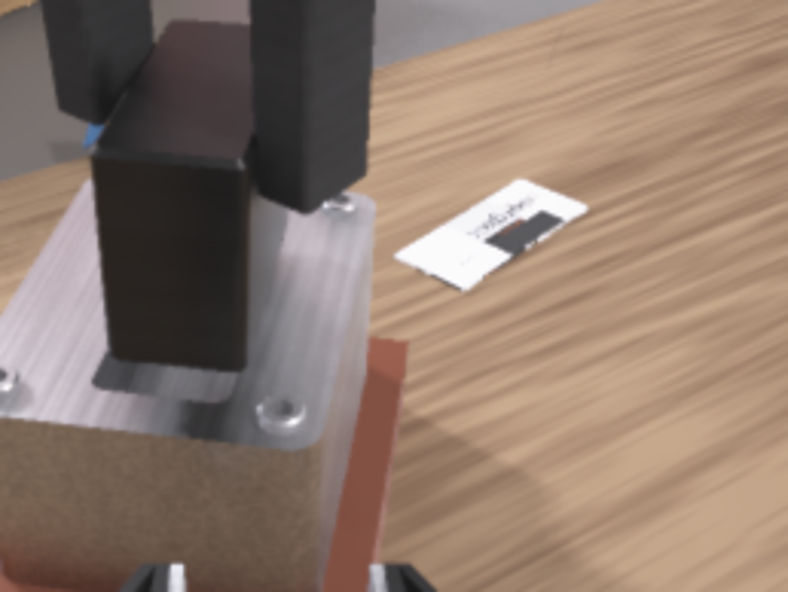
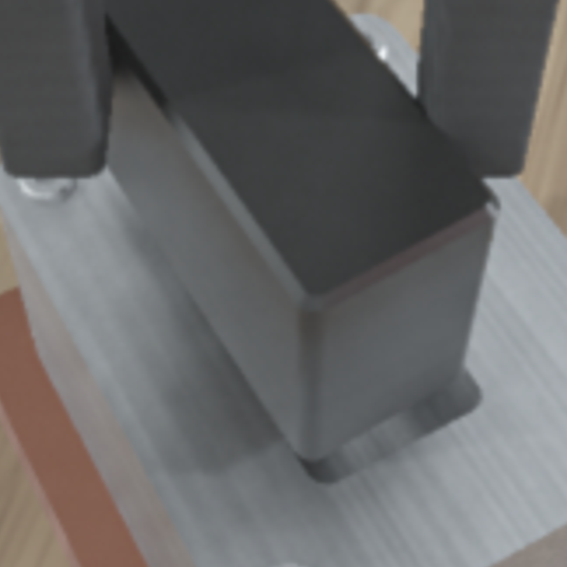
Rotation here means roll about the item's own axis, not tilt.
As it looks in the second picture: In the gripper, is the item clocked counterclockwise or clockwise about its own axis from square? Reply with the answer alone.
counterclockwise
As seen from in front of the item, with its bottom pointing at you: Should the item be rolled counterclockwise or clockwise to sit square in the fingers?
counterclockwise
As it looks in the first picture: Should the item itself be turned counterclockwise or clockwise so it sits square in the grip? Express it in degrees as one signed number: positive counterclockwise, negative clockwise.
-32
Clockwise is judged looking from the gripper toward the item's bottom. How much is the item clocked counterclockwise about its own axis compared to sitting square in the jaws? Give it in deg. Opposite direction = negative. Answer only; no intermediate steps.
32
